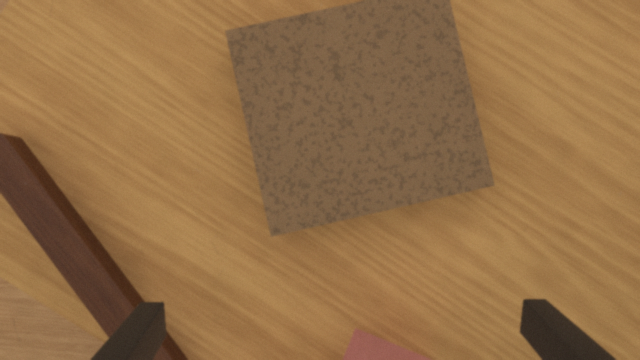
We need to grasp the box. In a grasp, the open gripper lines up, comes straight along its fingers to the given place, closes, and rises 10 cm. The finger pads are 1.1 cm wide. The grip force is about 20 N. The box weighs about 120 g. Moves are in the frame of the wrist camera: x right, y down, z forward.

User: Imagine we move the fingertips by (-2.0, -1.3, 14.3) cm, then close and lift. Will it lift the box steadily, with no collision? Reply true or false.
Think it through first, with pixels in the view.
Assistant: Open fingertips: (210, 226) and (386, 226)
Their height above the table: 2.1 cm
Way in: clear.
The fingers overlap it by 0.8 cm from their tips.
They meet a corner or a slope.
That's too steep for friction to hold.
Answer: false

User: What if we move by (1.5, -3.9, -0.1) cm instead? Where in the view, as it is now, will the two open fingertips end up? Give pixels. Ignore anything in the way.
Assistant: (214, 189) and (572, 188)

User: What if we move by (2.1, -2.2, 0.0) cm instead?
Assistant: (235, 246) and (590, 244)
